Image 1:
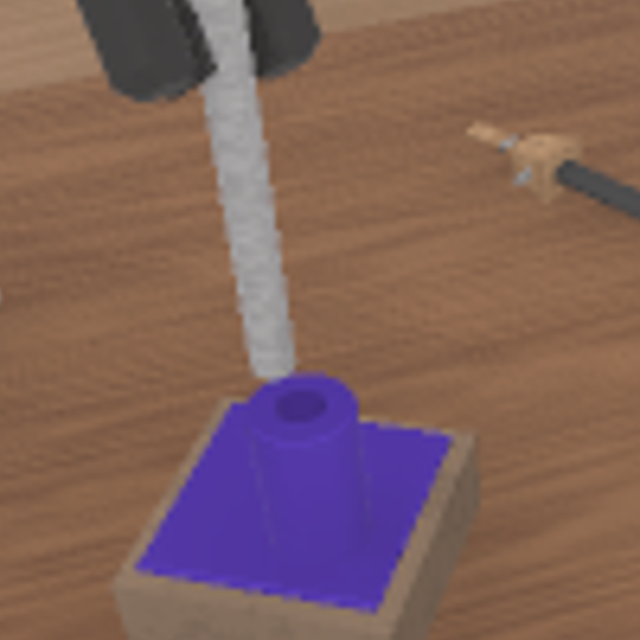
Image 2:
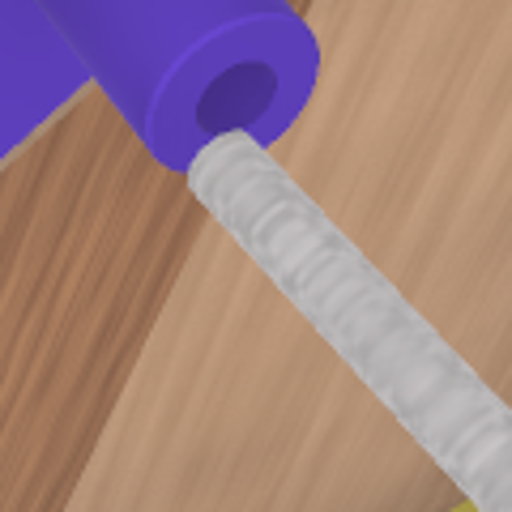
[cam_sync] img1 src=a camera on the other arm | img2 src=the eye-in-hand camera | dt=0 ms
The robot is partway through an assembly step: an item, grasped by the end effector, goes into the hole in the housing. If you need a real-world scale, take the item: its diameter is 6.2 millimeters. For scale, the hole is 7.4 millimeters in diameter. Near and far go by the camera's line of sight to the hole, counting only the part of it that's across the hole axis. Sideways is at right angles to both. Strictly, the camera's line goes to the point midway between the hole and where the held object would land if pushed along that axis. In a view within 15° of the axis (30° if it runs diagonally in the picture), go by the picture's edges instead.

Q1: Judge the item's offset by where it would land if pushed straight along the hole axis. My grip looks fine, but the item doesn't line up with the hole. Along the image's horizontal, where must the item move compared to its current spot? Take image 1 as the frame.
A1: To the right of it.

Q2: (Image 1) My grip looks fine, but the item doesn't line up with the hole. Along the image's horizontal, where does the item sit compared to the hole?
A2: To the left of it.

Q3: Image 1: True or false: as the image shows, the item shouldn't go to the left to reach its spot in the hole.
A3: True

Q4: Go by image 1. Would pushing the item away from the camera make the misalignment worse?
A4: Yes

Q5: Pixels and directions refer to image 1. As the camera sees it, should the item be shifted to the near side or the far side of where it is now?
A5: the near side

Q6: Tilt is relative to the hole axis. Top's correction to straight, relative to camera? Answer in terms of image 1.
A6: 6° away from the camera.
